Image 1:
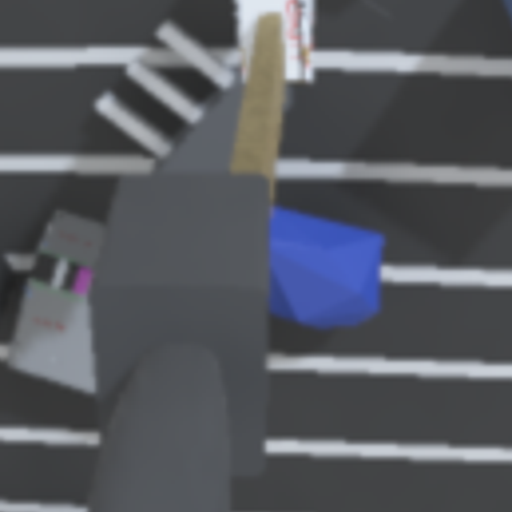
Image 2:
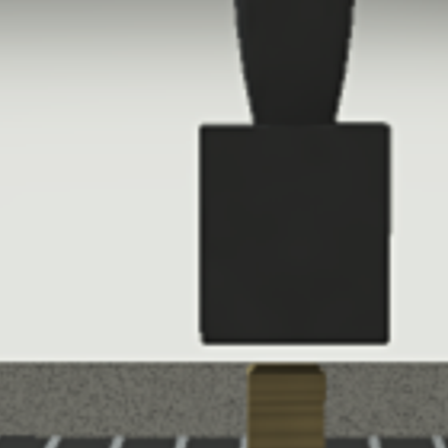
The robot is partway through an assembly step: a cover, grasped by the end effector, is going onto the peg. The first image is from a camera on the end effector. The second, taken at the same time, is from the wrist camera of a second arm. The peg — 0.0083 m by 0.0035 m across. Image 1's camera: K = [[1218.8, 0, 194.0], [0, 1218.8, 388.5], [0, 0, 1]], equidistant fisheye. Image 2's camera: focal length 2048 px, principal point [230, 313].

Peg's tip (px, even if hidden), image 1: [245, 234]
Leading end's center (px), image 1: [196, 259]
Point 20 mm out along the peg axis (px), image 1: [230, 341]
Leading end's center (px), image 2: [294, 336]
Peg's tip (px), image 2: [285, 363]
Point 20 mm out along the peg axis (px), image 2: [285, 176]
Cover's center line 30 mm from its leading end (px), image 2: [294, 46]
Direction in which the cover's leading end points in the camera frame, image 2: [0.00, 0.99, 0.12]
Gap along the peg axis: 4 mm
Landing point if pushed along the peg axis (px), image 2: [294, 371]
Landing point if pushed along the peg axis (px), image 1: [199, 241]
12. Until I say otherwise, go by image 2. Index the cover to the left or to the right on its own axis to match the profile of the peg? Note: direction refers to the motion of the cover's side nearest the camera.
Right
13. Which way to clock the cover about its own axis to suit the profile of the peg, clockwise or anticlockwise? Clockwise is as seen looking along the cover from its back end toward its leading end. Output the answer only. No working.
Anticlockwise
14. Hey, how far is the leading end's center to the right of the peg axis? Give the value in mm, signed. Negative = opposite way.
1
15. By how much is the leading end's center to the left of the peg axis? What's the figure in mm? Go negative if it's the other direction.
-1
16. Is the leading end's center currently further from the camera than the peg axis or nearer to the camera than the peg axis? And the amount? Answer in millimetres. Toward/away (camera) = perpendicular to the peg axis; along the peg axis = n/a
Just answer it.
Nearer, 5 mm
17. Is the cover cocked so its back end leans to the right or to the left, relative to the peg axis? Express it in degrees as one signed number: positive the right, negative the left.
0
